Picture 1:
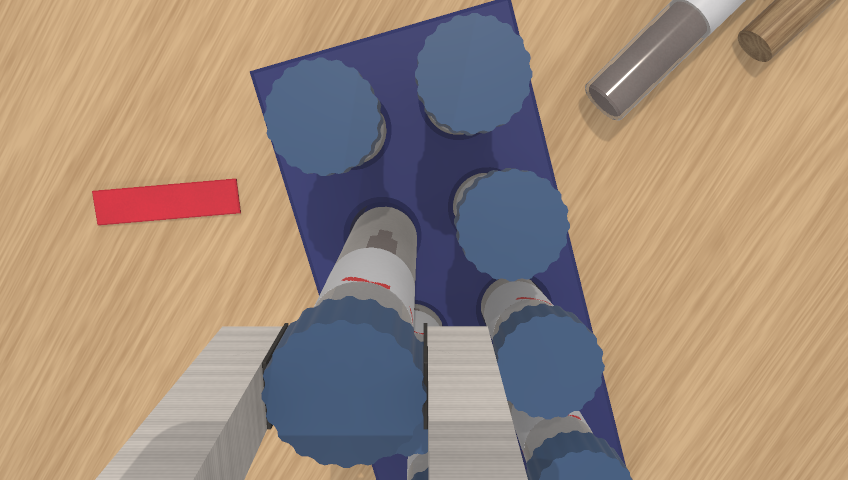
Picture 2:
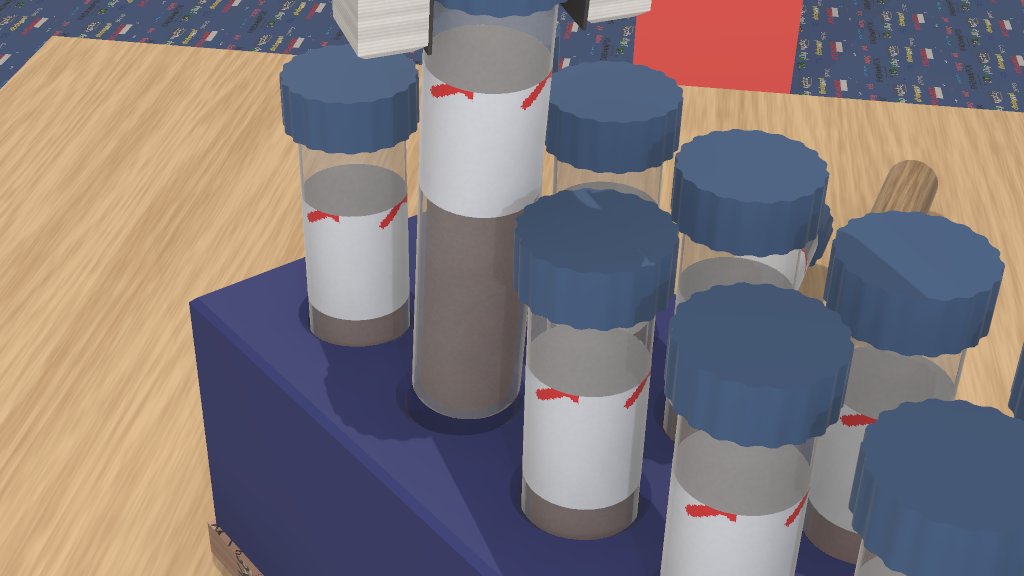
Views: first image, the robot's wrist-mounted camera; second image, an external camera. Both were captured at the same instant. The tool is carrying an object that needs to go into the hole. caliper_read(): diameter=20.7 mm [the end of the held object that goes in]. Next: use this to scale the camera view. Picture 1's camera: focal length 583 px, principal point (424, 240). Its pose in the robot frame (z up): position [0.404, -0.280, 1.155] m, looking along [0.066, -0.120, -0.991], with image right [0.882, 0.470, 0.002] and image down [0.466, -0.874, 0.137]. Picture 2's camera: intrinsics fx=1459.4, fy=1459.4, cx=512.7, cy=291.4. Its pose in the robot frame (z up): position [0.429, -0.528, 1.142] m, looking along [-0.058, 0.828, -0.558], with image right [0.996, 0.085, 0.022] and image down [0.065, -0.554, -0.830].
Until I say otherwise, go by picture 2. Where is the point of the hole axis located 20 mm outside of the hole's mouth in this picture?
(461, 307)
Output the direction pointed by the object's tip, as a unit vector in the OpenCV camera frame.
[-0.07, 0.76, 0.65]
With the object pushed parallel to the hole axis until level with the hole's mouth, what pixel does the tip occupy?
(466, 393)
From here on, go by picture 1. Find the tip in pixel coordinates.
(384, 237)
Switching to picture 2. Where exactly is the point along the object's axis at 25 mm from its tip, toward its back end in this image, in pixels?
(472, 284)
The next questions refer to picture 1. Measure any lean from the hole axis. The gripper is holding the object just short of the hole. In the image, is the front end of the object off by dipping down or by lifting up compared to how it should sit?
up
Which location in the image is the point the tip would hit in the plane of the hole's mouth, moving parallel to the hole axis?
(385, 236)
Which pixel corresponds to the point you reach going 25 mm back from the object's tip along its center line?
(378, 261)
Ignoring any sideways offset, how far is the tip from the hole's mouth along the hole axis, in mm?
2.3 mm
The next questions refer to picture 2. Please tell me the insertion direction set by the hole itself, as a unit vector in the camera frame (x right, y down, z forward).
[-0.02, 0.83, 0.56]
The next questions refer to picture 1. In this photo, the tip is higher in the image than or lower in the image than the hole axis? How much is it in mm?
lower, 0.3 mm
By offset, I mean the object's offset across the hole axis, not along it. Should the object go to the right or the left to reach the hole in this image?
The left
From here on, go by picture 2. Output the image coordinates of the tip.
(466, 384)
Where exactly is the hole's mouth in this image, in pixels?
(461, 393)
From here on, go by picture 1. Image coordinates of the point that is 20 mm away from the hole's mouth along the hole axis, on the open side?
(377, 244)
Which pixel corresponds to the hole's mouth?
(382, 235)
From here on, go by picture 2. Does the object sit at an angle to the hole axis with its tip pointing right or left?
left
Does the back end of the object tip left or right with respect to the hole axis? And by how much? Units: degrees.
right, 3 deg
